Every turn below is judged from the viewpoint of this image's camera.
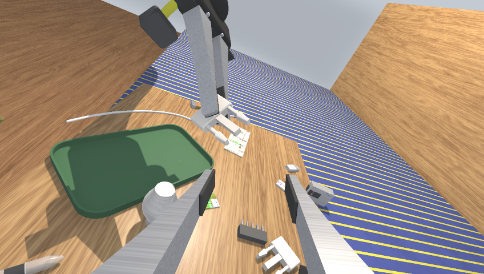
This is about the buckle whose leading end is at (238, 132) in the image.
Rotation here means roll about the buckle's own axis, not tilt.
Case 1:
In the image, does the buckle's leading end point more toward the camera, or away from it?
toward

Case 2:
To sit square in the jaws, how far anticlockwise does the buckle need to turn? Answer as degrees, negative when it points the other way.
+18

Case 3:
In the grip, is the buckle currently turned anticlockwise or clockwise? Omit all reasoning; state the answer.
clockwise
